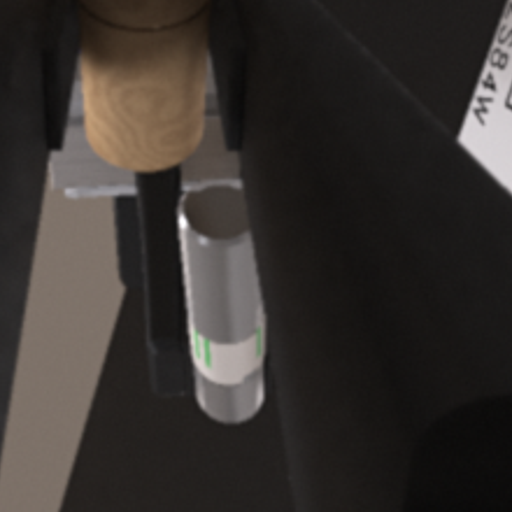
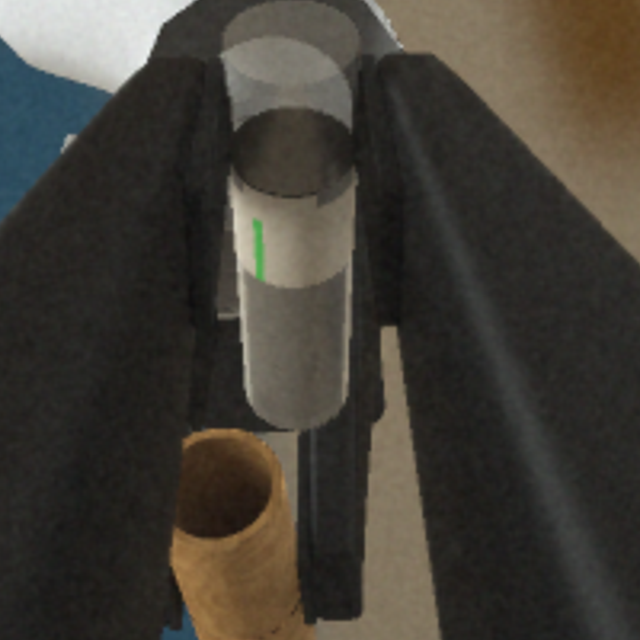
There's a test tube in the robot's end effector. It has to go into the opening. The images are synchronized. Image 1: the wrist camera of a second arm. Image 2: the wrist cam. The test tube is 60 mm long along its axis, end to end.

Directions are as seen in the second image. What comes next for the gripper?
Swing the test tube's tail end 5 degrees left, pivoting on its tip. Move the test tube 13.5 mm left and 4.4 mm closer to the camera. Then slide it straight in.
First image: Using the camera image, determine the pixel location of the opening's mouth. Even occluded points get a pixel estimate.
(144, 126)
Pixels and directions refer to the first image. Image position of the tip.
(220, 207)
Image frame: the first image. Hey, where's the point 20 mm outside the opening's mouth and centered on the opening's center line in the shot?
(144, 205)
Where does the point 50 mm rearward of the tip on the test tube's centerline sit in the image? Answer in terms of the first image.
(228, 364)
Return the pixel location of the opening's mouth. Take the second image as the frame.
(216, 485)
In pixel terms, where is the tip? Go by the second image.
(296, 389)
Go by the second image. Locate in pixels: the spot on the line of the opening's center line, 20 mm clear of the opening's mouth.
(193, 403)
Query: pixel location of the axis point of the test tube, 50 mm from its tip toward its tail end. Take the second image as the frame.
(292, 114)
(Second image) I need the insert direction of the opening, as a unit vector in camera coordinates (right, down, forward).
[0.12, 0.74, 0.67]
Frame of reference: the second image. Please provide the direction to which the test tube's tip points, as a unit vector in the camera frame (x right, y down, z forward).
[0.03, 0.74, 0.67]
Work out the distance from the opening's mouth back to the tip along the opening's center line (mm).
11.3 mm
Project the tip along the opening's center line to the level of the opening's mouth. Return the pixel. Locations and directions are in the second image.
(304, 435)
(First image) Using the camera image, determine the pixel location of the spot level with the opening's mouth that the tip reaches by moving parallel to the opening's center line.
(224, 161)
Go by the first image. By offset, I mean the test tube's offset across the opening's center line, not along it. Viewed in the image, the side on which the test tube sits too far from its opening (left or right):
Right
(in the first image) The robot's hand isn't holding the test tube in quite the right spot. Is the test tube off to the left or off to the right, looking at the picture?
It's off to the right.
